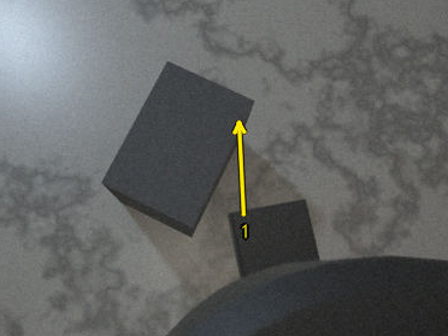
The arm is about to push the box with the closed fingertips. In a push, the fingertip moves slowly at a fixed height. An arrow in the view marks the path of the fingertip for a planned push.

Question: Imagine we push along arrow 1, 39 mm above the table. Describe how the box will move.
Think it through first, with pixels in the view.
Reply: The push goes from (243, 214) to (239, 122).
In the view, it goes mostly up.
The center of mass is at (180, 157).
The push's line passes right of the center of mass.
Pushing up, right of the center of mass, turns it counterclockwise.
Answer: It slides, and turns counterclockwise by about 15° (seen from above).
